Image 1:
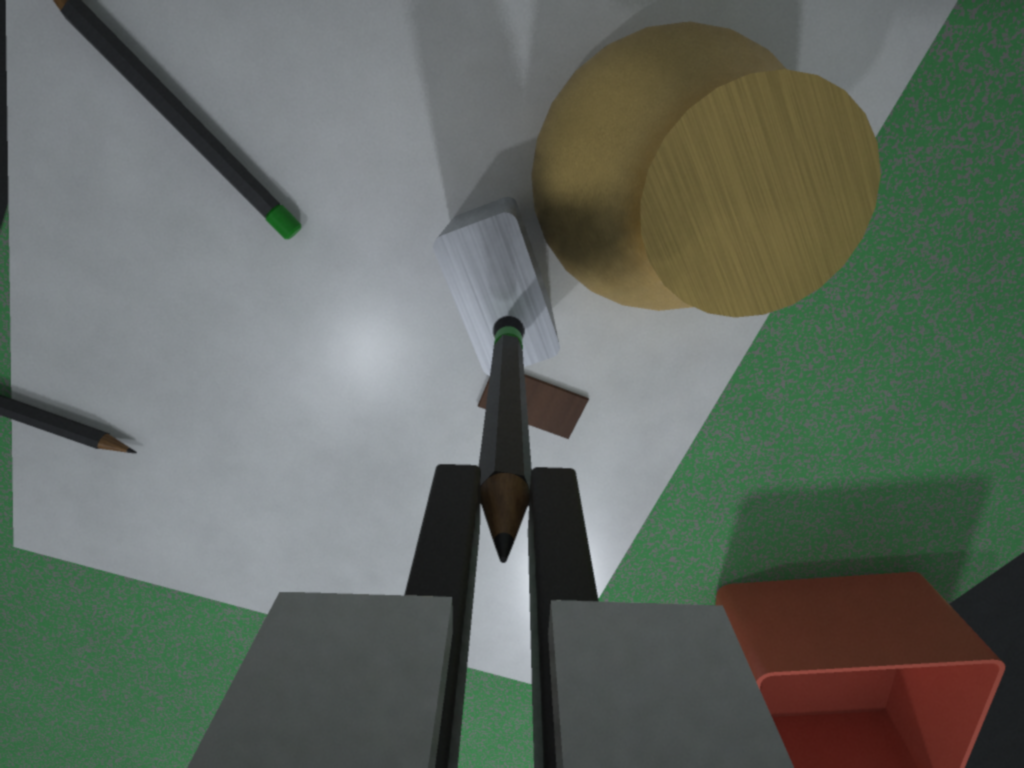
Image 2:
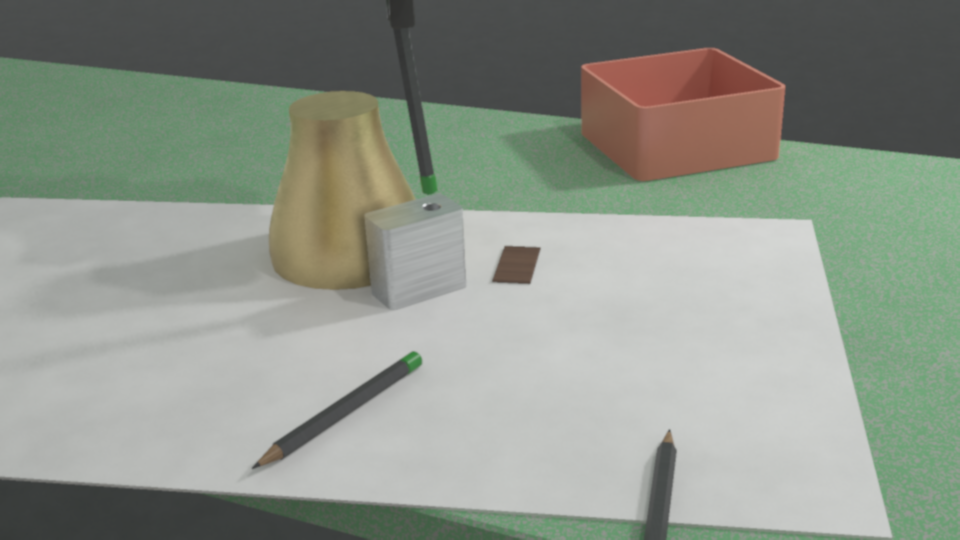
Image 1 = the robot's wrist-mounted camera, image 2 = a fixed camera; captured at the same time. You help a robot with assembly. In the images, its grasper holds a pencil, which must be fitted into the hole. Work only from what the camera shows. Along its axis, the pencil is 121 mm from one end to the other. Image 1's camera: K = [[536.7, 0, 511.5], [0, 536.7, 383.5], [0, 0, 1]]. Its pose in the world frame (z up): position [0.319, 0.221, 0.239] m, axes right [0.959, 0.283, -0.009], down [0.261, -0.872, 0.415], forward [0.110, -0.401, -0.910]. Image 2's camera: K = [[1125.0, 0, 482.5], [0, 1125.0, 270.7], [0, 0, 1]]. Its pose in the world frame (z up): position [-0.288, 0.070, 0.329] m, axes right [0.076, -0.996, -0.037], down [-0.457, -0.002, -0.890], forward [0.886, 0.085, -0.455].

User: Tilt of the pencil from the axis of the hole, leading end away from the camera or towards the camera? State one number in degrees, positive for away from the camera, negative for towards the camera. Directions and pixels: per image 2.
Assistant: 0
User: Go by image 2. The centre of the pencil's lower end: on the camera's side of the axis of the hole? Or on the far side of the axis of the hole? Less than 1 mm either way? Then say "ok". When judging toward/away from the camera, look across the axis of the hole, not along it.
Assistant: ok
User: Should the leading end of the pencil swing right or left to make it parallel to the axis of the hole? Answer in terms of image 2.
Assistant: Left
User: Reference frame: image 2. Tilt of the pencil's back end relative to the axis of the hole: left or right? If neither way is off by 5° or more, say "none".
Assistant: Left
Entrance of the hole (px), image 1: (508, 331)
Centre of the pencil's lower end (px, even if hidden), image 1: (508, 339)
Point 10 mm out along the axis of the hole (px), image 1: (508, 340)
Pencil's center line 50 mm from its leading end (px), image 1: (507, 385)
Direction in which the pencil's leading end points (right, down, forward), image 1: [0.00, -0.32, 0.95]
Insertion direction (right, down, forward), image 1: [0.01, -0.42, 0.91]
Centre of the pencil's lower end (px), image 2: (430, 192)
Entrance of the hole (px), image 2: (431, 206)
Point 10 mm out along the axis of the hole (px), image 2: (430, 191)
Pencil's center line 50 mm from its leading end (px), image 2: (416, 114)
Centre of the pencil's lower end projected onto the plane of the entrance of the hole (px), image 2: (431, 207)
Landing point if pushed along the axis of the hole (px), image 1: (508, 330)
